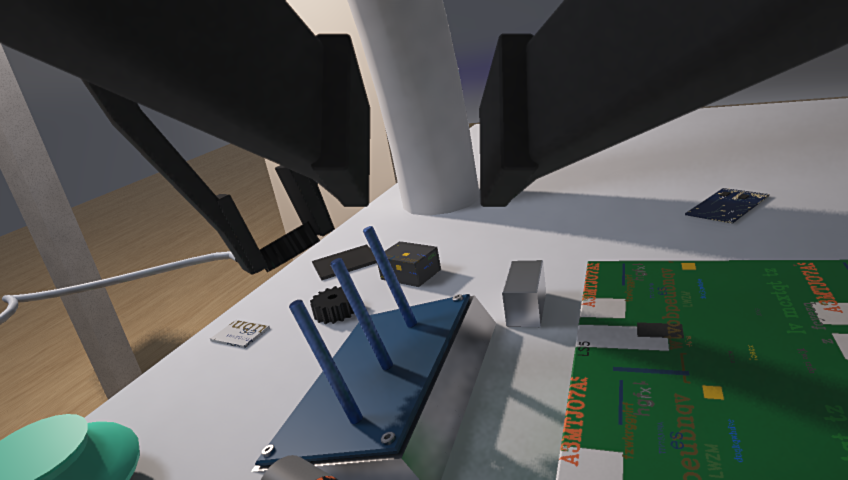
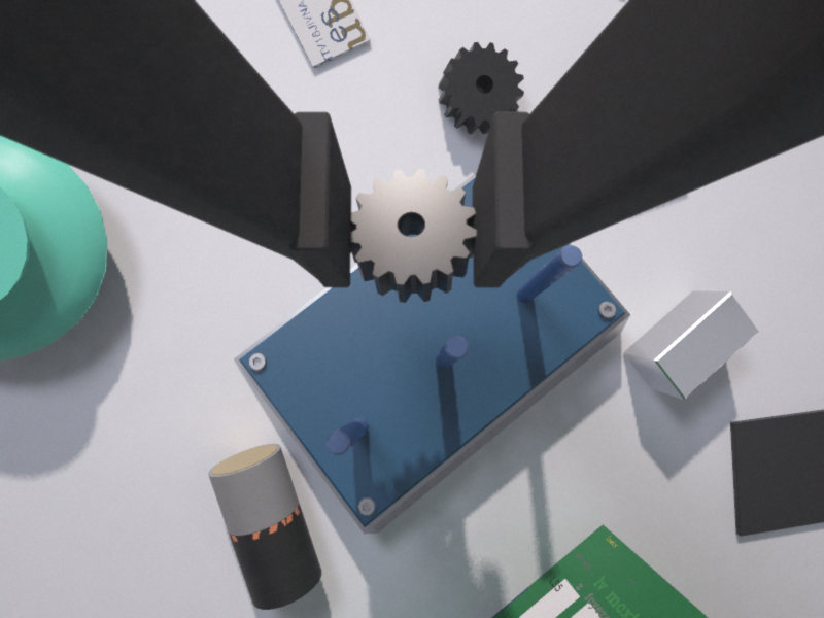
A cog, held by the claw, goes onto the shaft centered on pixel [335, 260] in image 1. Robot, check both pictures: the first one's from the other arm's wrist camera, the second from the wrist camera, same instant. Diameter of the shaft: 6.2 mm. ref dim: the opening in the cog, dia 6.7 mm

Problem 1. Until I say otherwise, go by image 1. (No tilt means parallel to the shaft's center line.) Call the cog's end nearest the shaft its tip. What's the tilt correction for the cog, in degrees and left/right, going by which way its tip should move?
5° left
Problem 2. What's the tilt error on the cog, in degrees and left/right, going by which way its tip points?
5° right
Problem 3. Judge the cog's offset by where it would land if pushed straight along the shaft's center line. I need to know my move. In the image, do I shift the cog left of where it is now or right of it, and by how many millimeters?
Right of it, 17.1 mm
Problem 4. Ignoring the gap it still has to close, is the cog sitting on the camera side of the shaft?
No
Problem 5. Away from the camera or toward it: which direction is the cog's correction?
Toward the camera.
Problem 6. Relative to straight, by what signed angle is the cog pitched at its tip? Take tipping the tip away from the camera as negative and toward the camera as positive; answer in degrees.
+11°
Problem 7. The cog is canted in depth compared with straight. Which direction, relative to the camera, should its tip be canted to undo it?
Away from the camera
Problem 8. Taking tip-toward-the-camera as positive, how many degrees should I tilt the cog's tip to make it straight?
-11 degrees
